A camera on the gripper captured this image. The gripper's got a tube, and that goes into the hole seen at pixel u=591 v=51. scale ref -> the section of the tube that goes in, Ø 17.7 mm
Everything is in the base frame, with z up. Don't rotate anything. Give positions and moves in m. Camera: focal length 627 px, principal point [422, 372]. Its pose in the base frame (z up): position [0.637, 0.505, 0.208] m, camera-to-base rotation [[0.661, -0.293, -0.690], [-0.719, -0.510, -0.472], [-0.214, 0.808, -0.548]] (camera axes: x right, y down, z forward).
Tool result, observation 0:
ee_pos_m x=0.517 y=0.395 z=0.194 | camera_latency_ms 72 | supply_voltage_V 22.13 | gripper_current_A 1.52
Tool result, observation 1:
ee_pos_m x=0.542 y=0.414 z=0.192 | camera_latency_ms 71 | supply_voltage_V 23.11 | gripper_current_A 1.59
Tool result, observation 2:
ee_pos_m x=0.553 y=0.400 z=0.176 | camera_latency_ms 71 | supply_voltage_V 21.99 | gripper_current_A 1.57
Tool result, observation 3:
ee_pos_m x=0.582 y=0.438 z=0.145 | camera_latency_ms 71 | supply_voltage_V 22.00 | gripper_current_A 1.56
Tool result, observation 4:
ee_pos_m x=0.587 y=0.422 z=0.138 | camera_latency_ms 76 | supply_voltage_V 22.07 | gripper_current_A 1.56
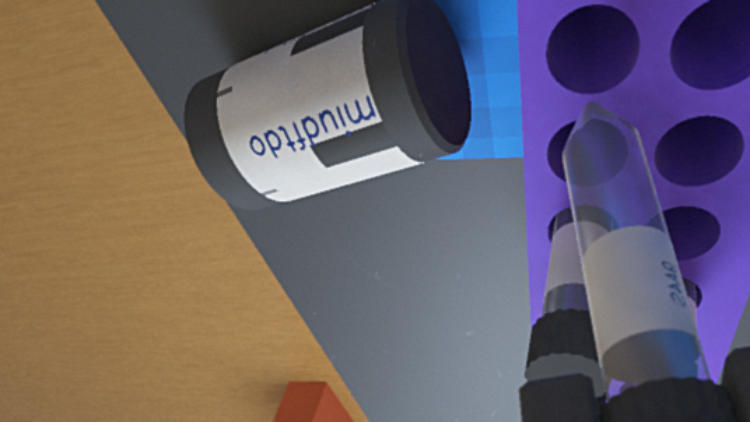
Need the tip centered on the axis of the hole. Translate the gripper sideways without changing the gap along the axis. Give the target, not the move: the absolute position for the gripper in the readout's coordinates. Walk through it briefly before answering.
Now at x=0.587 y=0.422 z=0.138
Move by x=0.007 y=0.010 z=0.000
x: 0.587 + 0.007 = 0.594
y: 0.422 + 0.010 = 0.432
z: 0.138 + 0.000 = 0.138
Answer: x=0.594 y=0.432 z=0.138
